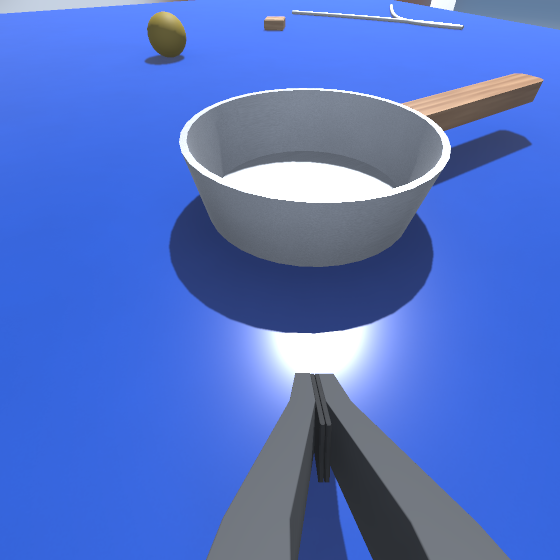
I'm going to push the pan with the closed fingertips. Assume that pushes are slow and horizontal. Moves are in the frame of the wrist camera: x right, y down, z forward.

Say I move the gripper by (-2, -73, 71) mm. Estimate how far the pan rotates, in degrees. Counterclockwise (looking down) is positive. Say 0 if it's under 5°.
-7
